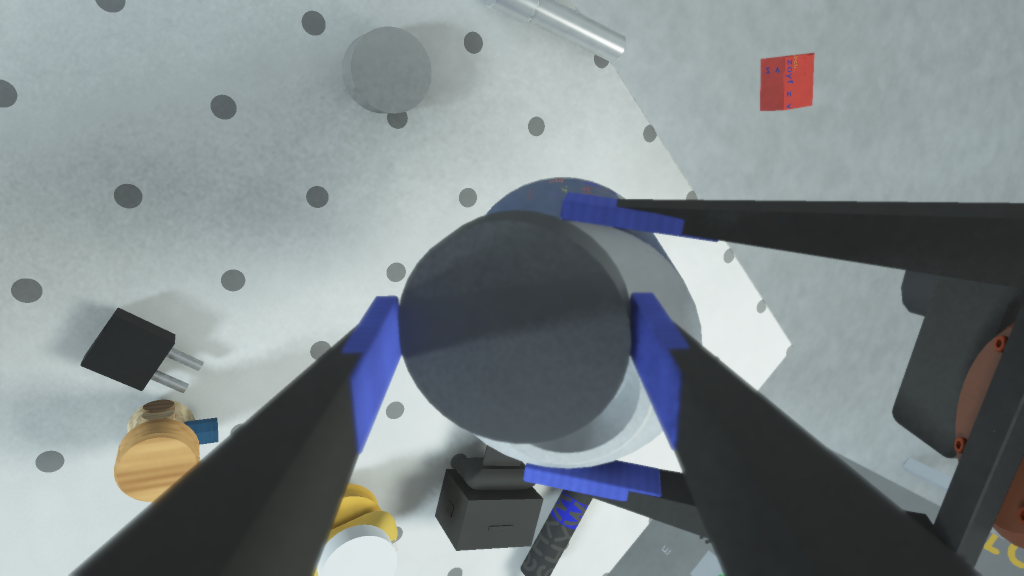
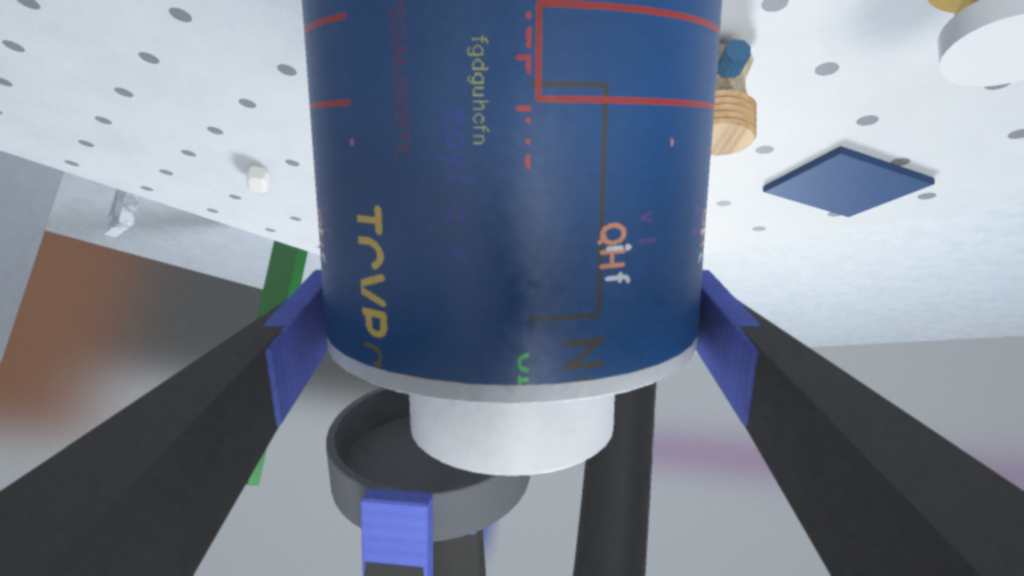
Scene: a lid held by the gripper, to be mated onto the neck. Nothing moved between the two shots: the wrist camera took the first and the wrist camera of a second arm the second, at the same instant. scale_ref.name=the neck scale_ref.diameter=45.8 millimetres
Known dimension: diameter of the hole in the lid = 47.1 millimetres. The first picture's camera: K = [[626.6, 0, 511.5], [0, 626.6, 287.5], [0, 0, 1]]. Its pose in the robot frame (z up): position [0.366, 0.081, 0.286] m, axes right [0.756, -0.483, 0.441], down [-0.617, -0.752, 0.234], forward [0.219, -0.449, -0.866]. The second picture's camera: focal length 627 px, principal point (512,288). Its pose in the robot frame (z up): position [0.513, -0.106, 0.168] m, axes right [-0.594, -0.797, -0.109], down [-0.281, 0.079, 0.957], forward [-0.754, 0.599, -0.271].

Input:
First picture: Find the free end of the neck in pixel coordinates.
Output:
(566,389)

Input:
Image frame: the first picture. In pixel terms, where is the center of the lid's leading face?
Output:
(521,318)

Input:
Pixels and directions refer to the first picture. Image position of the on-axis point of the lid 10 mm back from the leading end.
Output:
(512,333)

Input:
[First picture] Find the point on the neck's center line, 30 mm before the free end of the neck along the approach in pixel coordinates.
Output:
(568,456)

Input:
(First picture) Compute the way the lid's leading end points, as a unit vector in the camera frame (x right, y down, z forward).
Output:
[0.20, -0.29, 0.94]

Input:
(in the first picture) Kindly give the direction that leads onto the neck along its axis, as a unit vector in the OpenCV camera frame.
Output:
[0.06, -0.32, 0.95]

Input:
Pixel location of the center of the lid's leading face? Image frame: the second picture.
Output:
(430,427)

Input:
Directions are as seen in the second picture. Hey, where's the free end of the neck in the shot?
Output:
(512,425)

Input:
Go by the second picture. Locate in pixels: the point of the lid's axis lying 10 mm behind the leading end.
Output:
(431,459)

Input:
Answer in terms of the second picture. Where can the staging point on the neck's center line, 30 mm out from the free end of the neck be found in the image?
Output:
(512,539)

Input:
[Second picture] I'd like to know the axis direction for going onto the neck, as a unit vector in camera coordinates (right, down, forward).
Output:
[0.00, -0.97, -0.24]

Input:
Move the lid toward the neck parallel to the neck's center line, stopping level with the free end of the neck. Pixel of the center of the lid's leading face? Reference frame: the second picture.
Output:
(429,400)

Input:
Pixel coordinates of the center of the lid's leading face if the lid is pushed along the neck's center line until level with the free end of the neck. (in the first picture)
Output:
(522,307)

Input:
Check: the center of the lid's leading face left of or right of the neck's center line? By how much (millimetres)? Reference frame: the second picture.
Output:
19.6 mm left

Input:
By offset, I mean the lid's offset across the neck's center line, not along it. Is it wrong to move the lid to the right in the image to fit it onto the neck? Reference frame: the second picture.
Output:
No

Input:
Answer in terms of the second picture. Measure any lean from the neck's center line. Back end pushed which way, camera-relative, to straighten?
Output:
Toward the camera.

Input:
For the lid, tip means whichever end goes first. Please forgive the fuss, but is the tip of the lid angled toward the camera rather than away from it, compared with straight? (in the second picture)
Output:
Yes

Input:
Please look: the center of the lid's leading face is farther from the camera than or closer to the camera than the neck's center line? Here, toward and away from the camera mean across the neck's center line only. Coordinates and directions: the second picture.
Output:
farther

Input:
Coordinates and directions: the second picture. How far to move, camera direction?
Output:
15.2 mm toward the camera.

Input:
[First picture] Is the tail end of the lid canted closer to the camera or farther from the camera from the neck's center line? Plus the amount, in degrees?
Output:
1° closer
